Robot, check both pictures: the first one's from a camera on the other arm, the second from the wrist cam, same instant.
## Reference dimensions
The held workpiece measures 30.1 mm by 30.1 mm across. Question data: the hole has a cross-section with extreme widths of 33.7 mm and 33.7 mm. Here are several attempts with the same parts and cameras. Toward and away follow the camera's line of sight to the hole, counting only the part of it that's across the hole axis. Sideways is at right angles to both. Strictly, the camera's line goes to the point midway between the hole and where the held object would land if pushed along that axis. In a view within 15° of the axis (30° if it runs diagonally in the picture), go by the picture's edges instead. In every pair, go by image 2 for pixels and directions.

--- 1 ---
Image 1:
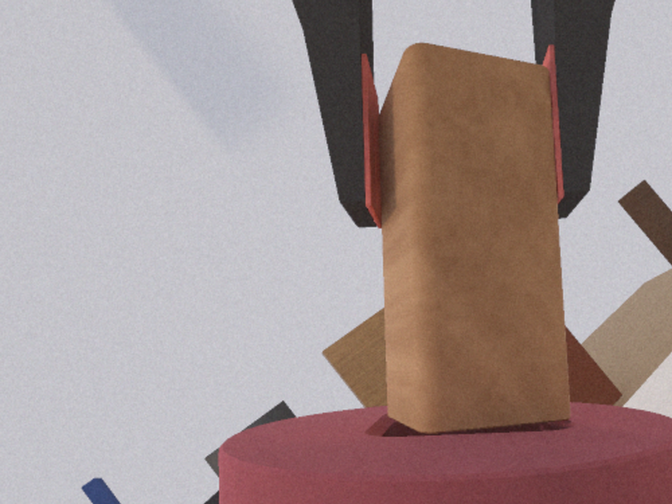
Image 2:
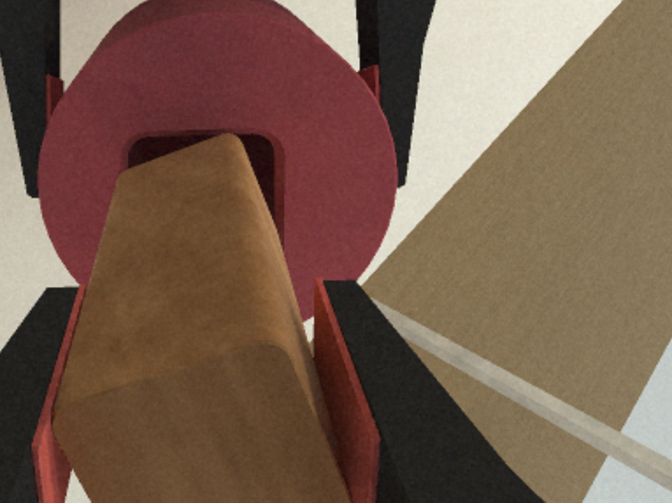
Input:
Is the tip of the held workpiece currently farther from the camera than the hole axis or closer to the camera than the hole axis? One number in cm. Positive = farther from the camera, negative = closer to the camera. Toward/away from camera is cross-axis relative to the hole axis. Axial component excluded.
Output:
0.0
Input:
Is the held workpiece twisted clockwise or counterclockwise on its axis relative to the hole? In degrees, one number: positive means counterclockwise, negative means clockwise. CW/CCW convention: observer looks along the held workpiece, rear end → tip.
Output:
20
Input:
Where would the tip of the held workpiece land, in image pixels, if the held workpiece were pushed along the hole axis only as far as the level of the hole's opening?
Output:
[198, 208]

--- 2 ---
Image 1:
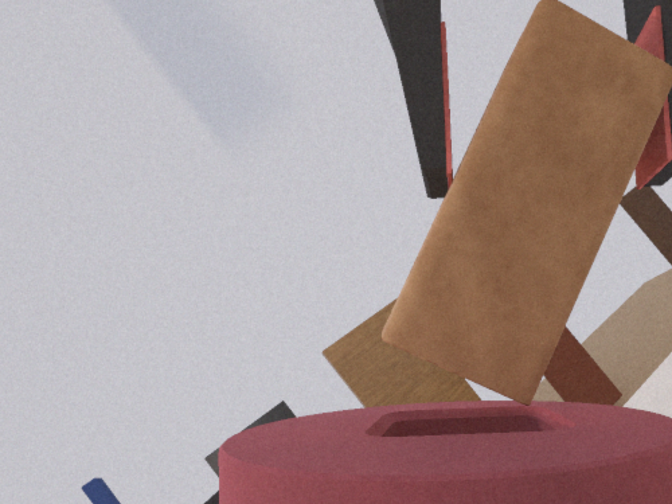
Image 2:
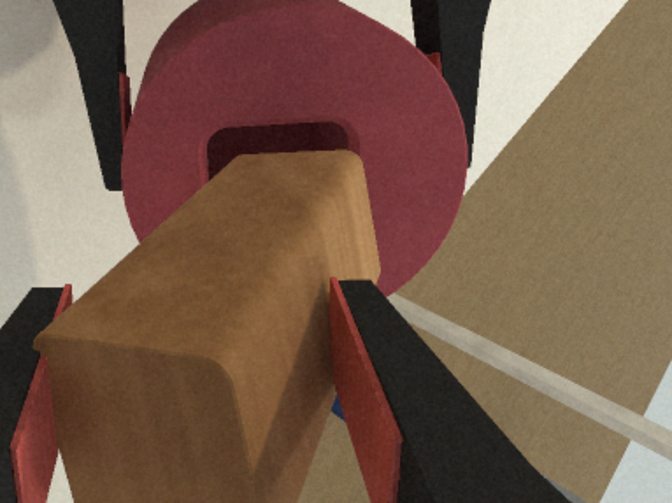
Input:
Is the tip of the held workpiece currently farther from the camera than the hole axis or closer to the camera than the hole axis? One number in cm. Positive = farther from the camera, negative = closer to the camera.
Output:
0.2
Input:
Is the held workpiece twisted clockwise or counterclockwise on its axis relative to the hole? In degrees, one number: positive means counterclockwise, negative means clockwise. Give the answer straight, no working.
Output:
9
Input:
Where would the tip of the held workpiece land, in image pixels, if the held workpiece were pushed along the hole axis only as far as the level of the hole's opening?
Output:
[295, 194]

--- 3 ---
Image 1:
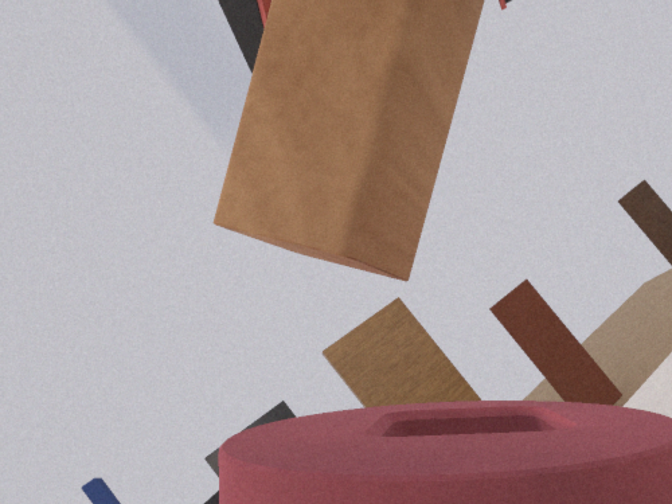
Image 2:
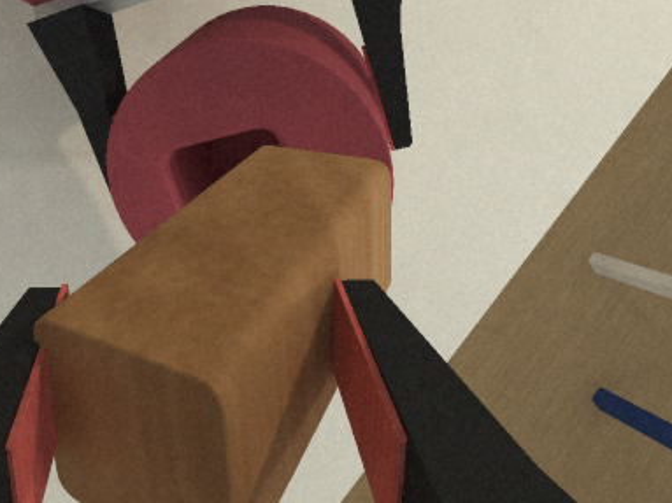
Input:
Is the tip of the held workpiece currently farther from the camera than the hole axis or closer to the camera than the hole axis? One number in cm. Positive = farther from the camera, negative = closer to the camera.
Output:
-1.9
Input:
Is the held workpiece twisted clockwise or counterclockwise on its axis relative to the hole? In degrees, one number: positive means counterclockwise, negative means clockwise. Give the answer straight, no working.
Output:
-15
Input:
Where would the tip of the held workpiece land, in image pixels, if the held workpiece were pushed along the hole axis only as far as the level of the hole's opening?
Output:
[325, 156]
